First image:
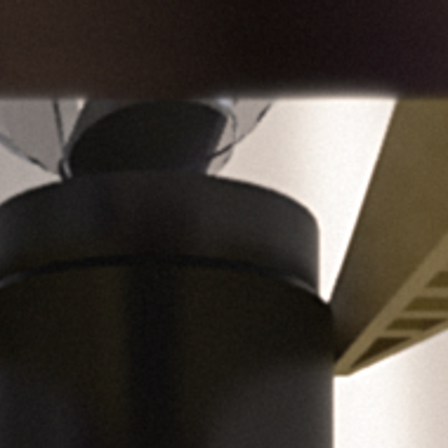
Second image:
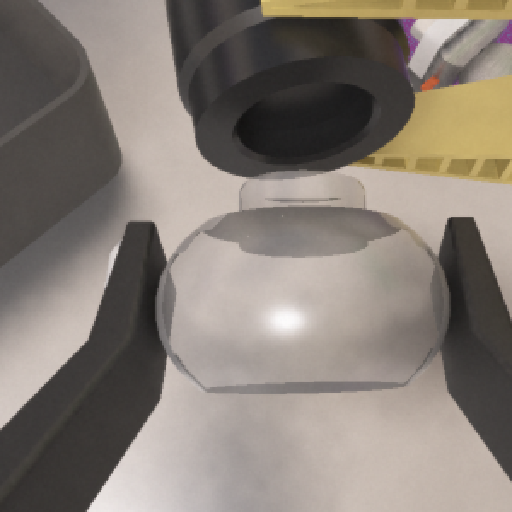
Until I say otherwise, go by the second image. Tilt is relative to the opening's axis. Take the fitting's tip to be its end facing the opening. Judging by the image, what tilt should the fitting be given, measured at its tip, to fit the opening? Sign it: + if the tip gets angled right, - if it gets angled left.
-11°
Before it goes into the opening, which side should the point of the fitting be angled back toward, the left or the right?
It should be angled back toward the left.
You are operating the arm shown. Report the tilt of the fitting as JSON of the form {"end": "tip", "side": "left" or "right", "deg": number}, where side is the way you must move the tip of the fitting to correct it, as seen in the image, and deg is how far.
{"end": "tip", "side": "left", "deg": 11}
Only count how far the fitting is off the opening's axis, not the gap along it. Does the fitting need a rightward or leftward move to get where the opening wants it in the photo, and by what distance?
Rightward, 3 mm
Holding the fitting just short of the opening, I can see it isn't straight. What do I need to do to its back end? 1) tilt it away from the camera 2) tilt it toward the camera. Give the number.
2
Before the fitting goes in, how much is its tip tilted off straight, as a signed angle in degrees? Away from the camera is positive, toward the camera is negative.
-9°
